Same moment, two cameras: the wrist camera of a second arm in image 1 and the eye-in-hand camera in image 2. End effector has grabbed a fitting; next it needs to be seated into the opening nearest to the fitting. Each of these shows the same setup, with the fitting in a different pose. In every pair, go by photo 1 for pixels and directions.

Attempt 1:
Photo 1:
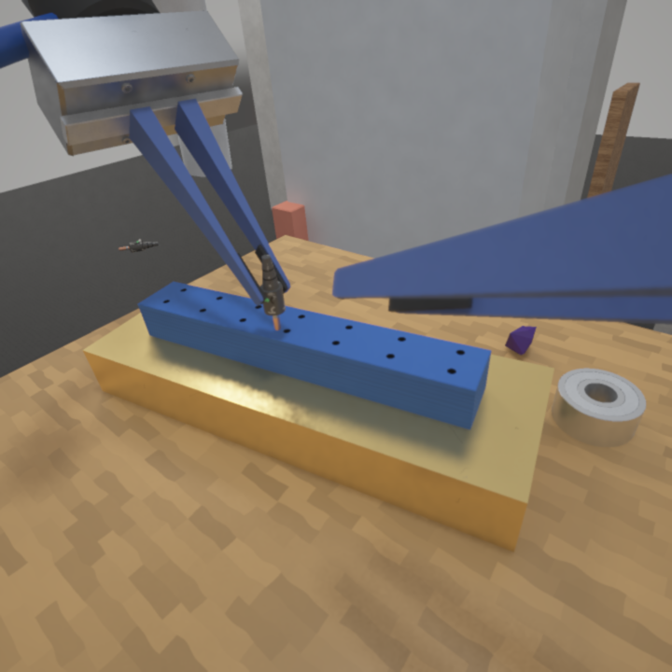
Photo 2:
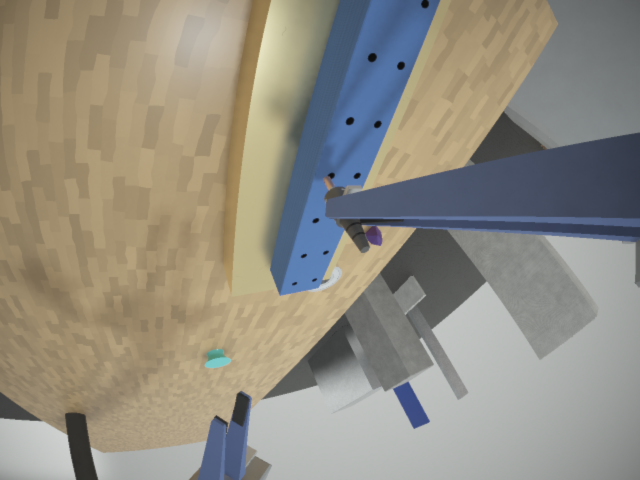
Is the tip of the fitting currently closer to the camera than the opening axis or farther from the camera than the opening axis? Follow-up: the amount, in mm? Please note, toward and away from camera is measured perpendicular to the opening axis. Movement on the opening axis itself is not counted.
closer, 3.0 mm
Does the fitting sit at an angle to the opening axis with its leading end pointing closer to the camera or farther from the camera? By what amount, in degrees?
farther, 3°
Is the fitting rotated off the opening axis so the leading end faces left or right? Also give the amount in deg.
left, 1°
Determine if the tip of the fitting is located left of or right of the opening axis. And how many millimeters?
left, 4.7 mm
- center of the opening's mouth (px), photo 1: [286, 330]
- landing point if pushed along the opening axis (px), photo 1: [279, 335]
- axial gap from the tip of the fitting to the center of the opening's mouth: 4.4 mm

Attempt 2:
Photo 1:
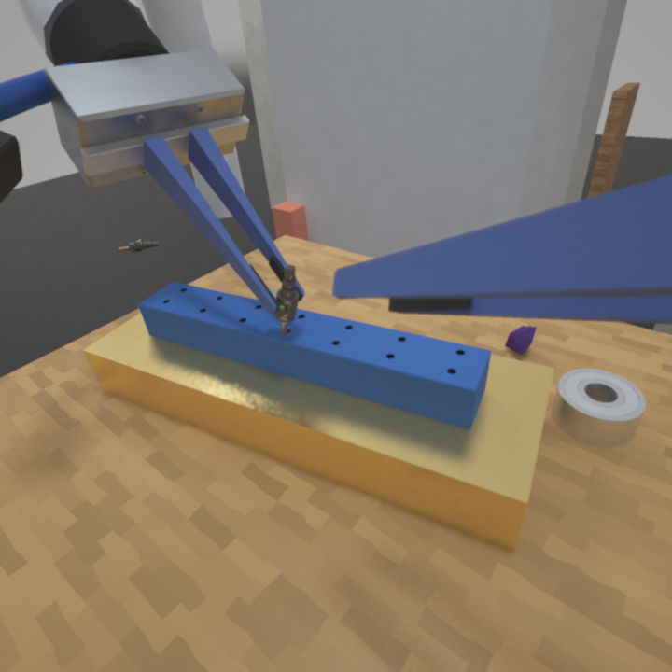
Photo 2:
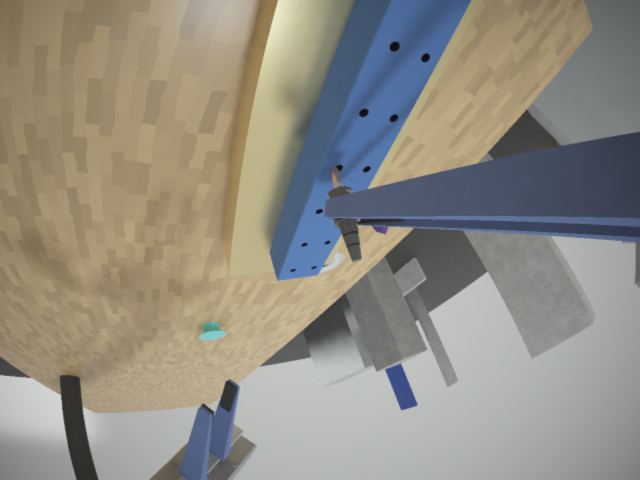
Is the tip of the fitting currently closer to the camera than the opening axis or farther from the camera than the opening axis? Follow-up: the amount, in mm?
closer, 2.4 mm
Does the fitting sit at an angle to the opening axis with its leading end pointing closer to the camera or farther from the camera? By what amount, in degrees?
farther, 10°
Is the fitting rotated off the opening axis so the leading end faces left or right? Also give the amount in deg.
left, 12°
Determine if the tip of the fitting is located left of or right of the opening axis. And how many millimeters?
left, 2.1 mm
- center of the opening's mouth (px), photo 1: [286, 330]
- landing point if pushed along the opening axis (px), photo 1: [283, 333]
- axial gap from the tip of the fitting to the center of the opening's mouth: 0.8 mm

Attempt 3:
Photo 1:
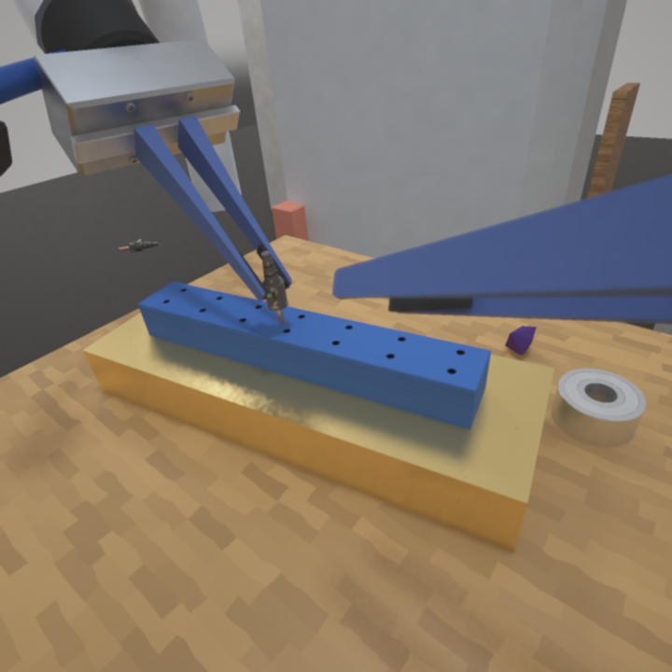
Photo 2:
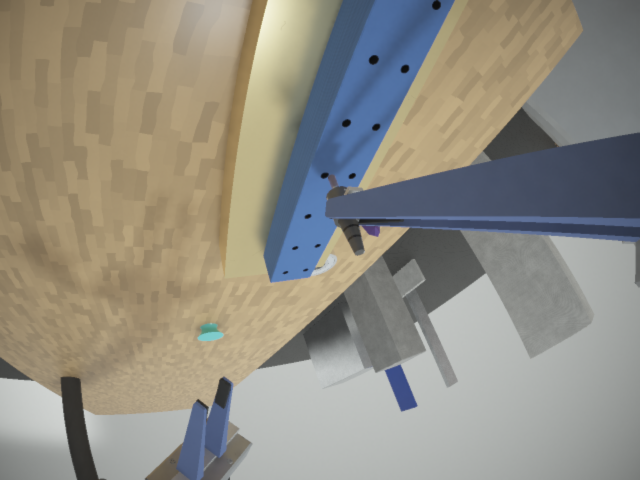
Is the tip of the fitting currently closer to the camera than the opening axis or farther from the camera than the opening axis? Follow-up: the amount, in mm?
farther, 2.6 mm
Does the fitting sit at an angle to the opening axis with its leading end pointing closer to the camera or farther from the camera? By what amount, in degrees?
farther, 4°
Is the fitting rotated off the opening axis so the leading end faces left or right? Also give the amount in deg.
right, 3°
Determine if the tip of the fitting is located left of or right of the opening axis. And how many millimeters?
left, 1.7 mm
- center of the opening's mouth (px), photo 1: [286, 330]
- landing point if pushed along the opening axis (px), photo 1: [283, 328]
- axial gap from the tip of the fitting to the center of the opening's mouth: 4.1 mm
